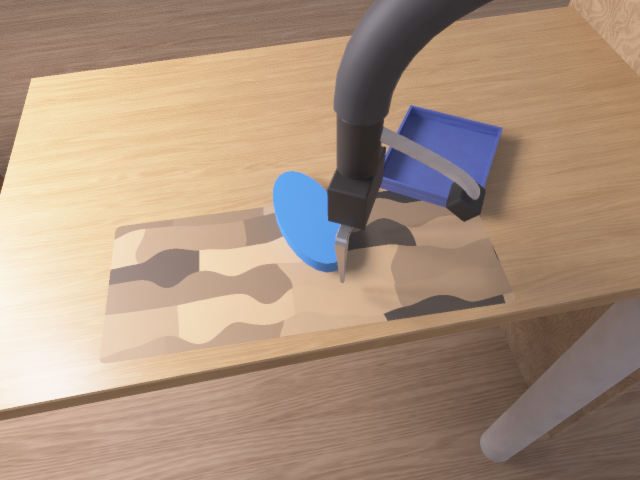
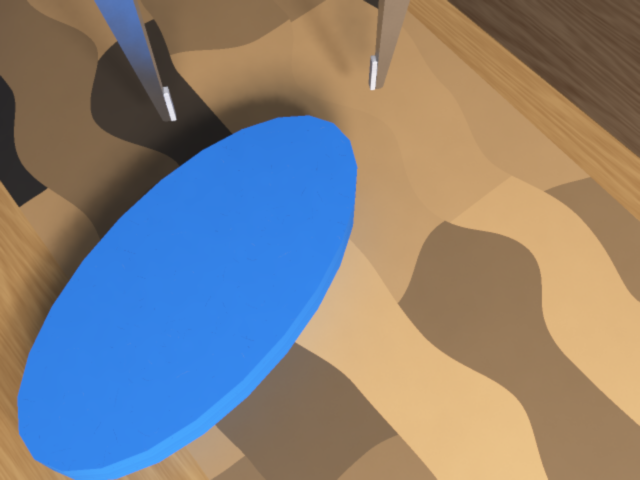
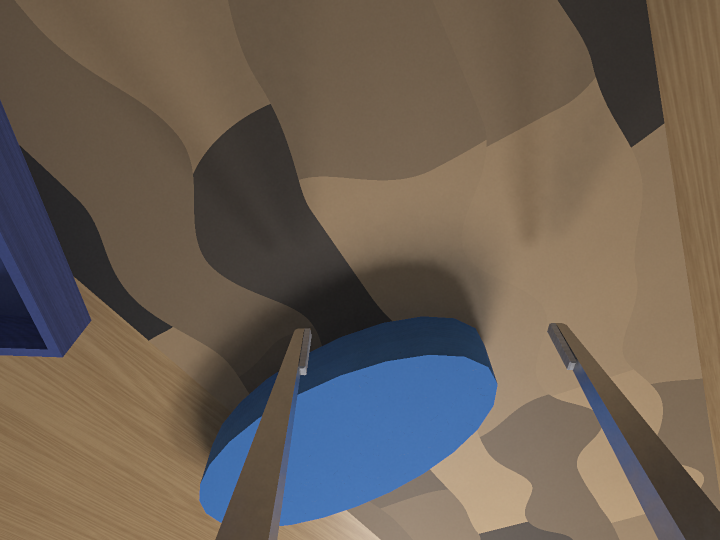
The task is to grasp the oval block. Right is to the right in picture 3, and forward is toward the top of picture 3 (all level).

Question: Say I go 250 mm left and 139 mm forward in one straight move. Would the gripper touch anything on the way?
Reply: Yes.
